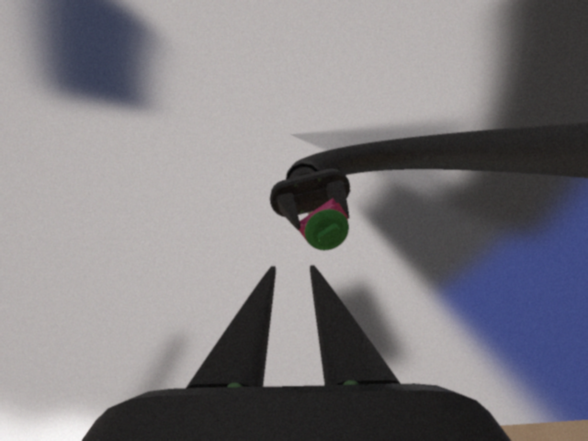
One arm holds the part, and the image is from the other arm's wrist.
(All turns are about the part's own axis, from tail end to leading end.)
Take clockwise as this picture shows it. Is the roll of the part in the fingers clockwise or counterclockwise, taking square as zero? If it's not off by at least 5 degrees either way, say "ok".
Counterclockwise
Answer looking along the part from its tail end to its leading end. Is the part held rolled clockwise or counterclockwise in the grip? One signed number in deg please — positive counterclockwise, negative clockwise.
-22
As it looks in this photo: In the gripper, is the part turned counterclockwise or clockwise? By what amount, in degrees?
22 degrees counterclockwise
